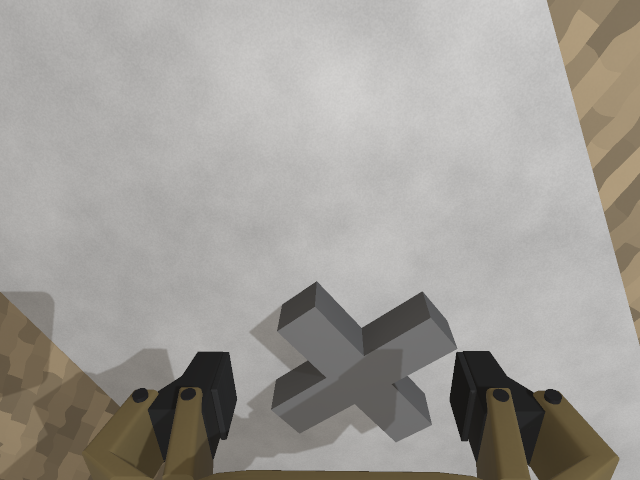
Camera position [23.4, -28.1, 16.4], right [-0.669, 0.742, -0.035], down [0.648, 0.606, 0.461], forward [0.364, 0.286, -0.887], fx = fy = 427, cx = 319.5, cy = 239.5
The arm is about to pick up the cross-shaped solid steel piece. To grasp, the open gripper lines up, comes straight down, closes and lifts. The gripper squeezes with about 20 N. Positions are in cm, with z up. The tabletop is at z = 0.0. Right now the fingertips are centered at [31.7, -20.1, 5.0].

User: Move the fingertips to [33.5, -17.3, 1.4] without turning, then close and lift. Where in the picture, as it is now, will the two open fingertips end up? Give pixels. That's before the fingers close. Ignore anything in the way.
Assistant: [274, 370] and [442, 370]

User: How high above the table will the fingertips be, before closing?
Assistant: 1.4 cm

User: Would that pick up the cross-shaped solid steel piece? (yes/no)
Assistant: yes

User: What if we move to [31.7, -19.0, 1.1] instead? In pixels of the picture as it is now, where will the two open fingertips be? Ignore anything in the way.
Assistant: [270, 324] and [446, 323]

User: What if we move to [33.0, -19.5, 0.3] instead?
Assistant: [247, 324] and [414, 323]
